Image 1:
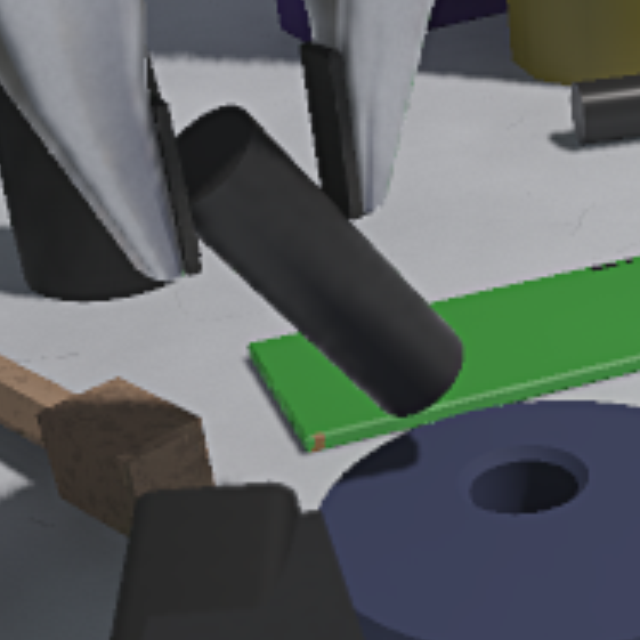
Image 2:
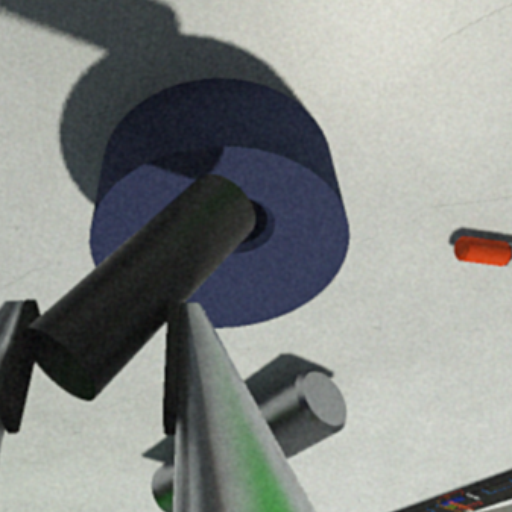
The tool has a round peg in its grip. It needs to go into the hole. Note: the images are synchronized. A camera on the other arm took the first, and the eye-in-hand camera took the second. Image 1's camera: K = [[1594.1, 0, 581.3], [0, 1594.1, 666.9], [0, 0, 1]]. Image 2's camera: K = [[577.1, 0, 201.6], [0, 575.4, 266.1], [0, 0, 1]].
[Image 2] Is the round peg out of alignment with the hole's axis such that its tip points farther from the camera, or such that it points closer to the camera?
Farther

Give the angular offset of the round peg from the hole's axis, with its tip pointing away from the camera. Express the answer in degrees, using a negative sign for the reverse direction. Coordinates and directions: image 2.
5

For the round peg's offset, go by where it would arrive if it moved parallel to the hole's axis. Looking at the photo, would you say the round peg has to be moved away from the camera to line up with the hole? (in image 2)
Yes

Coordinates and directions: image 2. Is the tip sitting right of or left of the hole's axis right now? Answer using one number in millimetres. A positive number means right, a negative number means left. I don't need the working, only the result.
-2.5

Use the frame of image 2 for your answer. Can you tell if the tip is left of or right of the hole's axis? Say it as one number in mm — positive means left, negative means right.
2.5

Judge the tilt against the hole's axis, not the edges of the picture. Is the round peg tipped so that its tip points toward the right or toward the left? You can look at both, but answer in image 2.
Its tip points toward the right.
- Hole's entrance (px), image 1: (522, 478)
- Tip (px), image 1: (419, 371)
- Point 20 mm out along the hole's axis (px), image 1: (512, 343)
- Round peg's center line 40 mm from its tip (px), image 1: (225, 179)
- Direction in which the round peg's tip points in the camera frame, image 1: [0.48, 0.42, 0.77]
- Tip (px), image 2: (222, 207)
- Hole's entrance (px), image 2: (235, 226)
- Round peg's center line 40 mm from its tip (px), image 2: (77, 347)
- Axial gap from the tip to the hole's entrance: 11.7 mm
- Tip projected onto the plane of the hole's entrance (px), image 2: (220, 169)
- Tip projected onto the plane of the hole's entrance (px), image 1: (428, 446)
